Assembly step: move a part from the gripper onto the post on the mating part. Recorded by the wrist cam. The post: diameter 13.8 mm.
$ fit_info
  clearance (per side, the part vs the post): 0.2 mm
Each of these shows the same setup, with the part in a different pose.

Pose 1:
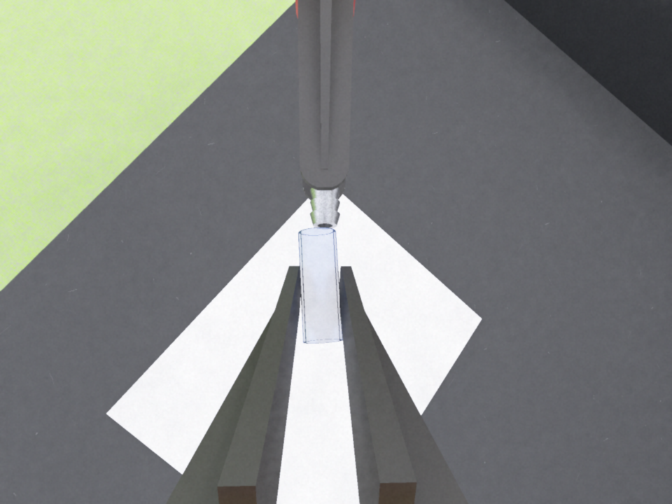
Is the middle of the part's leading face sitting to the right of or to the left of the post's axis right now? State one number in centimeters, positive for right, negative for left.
-0.34
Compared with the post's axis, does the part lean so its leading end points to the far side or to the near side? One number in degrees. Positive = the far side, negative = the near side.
-4
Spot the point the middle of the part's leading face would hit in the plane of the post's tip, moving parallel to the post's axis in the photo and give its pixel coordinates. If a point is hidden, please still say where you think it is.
(317, 222)
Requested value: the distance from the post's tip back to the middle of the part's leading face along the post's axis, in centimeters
0.42

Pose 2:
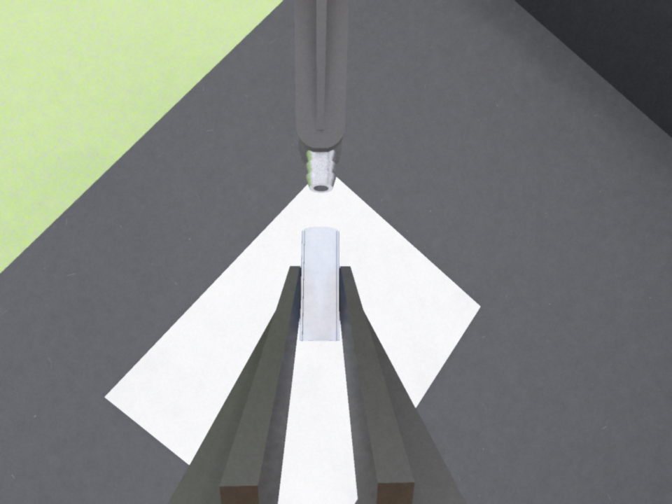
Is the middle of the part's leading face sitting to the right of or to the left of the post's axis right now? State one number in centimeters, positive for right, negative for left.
0.00
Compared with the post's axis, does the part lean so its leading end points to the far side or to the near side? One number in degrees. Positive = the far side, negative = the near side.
0
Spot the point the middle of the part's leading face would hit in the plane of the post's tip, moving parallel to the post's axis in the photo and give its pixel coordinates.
(321, 188)
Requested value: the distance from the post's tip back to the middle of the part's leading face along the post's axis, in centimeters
2.00

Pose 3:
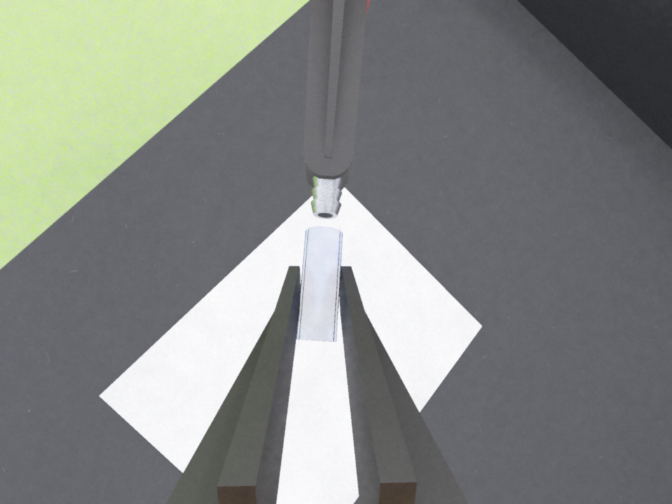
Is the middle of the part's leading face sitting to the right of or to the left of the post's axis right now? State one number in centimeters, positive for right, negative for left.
0.01
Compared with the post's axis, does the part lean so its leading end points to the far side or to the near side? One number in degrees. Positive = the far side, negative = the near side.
0
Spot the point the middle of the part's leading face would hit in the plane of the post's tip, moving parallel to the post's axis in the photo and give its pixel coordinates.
(325, 215)
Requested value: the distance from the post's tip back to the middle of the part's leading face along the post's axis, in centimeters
0.75

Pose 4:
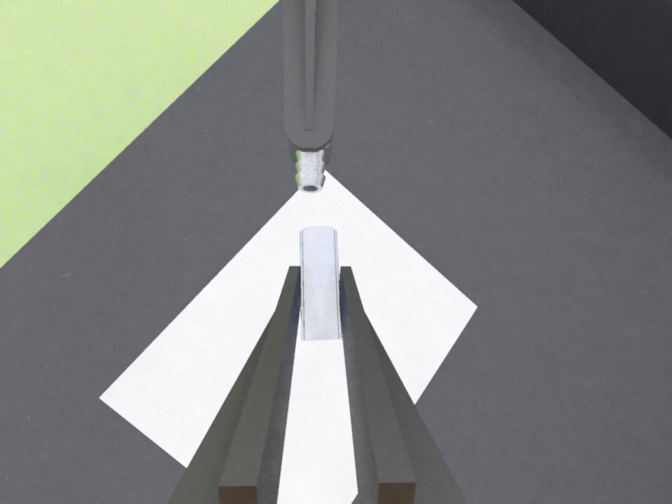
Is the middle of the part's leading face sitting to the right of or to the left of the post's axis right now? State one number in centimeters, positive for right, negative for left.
0.37
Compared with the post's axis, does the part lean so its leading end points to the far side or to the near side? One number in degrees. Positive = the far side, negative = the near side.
3
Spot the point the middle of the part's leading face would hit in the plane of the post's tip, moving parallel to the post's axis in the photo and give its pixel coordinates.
(318, 190)
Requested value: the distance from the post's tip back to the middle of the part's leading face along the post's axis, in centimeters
1.93
